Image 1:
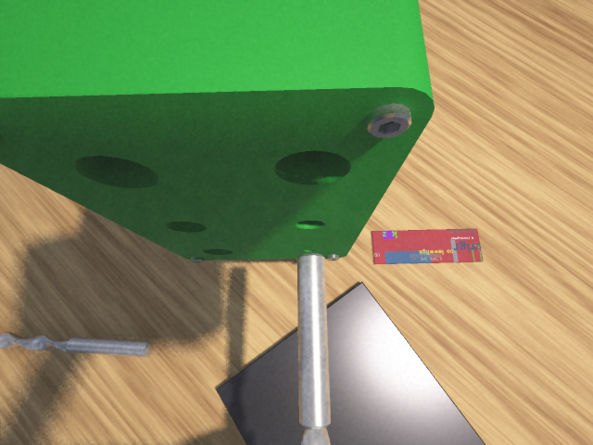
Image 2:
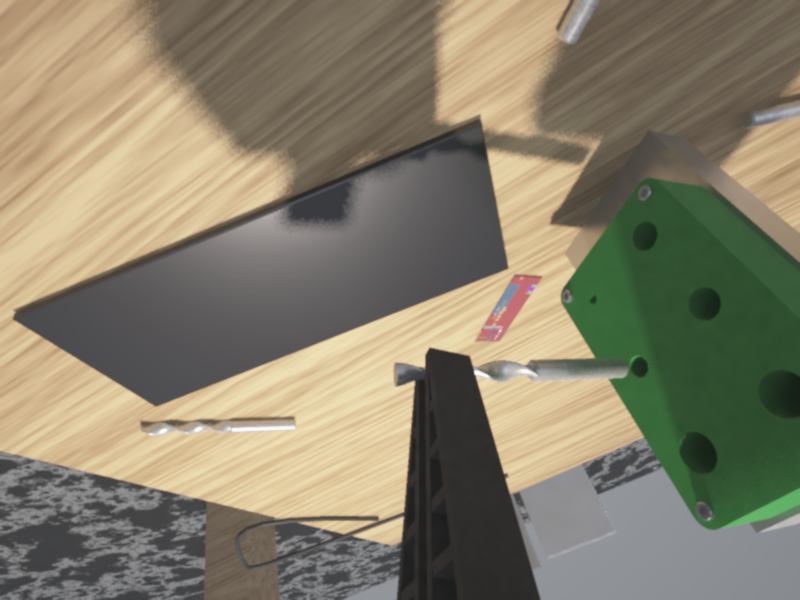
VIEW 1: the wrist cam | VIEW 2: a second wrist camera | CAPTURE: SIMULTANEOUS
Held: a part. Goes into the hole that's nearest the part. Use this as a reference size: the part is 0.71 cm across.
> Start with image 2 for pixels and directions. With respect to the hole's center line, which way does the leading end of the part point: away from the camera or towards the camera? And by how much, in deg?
0 deg
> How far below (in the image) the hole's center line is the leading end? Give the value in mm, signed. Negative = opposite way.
0.1
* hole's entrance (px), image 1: [310, 224]
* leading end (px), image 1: [310, 255]
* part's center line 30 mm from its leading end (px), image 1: [314, 383]
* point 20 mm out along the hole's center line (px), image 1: [311, 302]
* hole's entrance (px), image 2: [638, 366]
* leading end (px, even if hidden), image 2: [621, 367]
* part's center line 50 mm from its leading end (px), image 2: [500, 371]
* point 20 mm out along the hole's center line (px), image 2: [595, 368]
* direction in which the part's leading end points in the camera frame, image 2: [0.93, 0.03, 0.37]
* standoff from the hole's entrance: 8.2 mm
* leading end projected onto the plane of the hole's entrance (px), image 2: [639, 367]
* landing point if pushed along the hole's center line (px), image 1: [310, 224]
